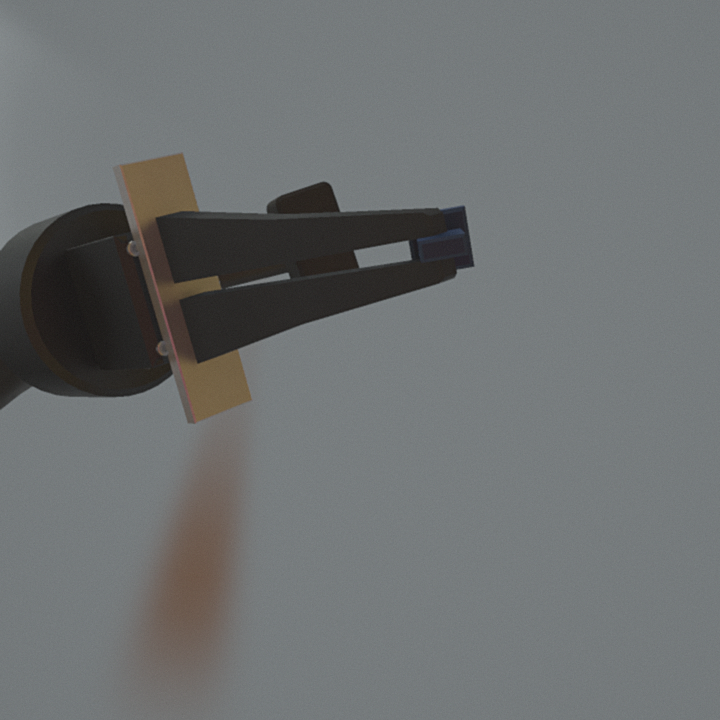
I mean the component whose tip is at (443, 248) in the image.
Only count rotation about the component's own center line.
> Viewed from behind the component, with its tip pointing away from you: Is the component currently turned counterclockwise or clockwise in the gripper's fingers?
counterclockwise
